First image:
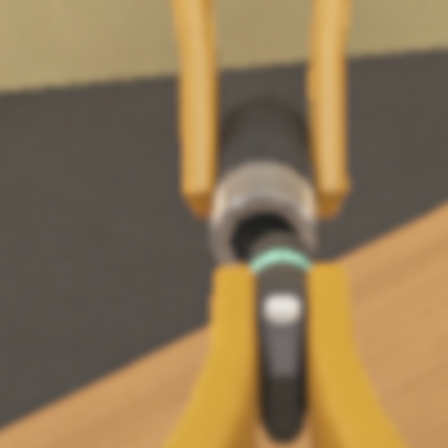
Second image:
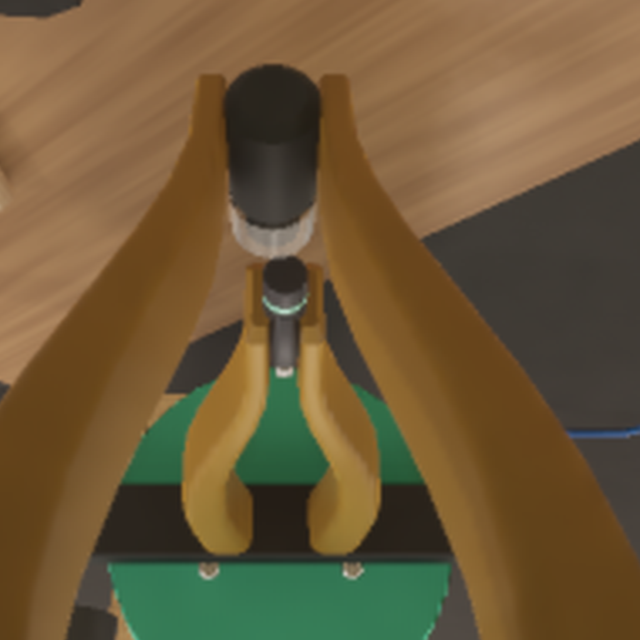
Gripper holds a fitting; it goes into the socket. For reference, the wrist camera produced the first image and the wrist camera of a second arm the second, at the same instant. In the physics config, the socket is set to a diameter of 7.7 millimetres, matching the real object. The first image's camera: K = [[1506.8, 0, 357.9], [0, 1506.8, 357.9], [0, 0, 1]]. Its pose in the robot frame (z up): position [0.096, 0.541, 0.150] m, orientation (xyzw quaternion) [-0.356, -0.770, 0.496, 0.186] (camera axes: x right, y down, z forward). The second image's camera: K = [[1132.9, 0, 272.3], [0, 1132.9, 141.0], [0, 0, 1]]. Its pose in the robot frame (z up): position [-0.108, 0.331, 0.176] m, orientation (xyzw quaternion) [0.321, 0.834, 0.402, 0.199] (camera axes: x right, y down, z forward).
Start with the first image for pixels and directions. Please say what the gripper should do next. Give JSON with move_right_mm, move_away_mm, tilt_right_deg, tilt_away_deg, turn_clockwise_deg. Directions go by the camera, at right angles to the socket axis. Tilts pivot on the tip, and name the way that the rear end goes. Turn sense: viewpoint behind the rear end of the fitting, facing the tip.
{"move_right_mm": -1.8, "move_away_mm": 2.9, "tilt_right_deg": 0, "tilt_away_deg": 0, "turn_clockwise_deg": 0}
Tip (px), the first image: (281, 261)
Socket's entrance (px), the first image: (264, 242)
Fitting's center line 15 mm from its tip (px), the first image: (282, 331)
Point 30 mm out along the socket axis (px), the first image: (263, 381)
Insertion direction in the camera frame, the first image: [-0.05, -0.50, 0.86]
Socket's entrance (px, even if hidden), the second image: (272, 222)
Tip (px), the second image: (285, 274)
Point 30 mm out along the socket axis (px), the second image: (272, 310)
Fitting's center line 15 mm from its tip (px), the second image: (284, 315)
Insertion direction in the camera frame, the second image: [0.00, -0.54, -0.84]
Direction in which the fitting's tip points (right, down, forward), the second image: [0.00, -0.54, -0.84]
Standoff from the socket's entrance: 10.6 mm
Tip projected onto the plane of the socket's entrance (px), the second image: (286, 241)
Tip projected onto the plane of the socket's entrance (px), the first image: (281, 218)
